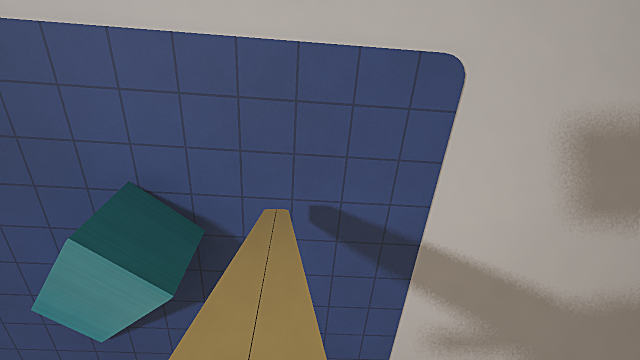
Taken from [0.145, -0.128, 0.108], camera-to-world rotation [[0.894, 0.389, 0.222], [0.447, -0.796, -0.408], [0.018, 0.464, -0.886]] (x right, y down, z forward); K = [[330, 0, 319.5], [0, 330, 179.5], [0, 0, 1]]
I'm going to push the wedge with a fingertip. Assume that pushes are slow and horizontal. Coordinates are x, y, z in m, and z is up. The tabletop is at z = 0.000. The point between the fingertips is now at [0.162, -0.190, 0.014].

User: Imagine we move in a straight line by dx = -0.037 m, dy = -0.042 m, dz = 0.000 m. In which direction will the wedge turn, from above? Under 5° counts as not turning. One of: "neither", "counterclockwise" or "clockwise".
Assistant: neither

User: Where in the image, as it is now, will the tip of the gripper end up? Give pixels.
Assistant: [136, 265]

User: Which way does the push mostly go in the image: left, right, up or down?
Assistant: left

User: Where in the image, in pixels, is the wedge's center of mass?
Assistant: [114, 273]
